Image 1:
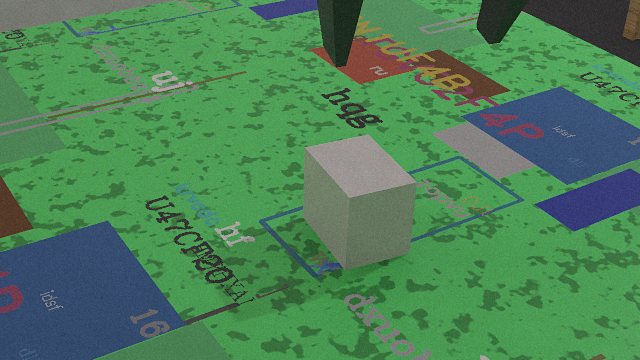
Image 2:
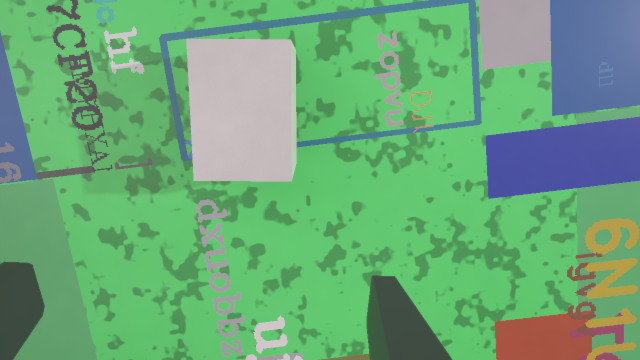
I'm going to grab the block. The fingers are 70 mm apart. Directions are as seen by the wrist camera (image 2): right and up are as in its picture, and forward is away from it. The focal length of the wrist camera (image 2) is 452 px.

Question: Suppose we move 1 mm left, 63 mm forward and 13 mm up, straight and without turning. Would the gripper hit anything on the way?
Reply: No.

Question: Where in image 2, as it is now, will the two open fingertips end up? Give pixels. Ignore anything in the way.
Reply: (148, 207) and (347, 215)

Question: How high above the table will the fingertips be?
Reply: 57 mm

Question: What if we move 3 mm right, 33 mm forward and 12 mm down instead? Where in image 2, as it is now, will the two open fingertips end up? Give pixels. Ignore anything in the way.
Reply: (122, 300) and (368, 309)

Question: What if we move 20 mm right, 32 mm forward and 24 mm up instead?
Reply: (178, 174) and (425, 184)
